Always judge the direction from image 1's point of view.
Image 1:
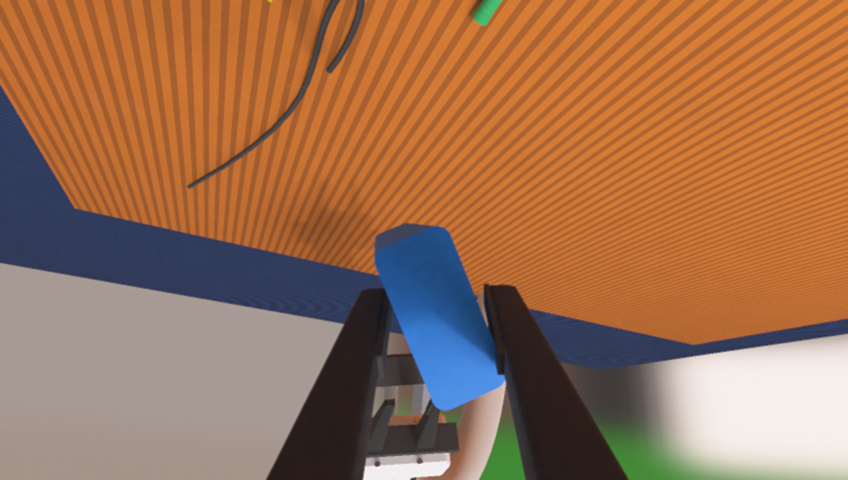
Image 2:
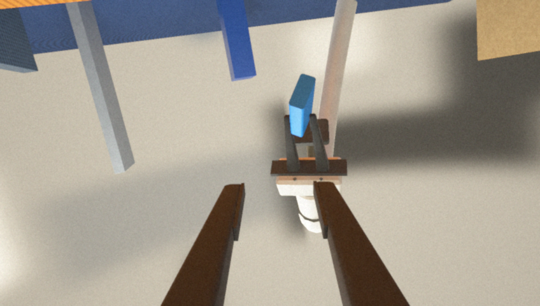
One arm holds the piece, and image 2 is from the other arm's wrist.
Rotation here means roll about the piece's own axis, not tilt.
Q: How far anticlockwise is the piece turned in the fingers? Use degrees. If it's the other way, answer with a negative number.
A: 20
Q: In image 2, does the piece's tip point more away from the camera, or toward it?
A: toward
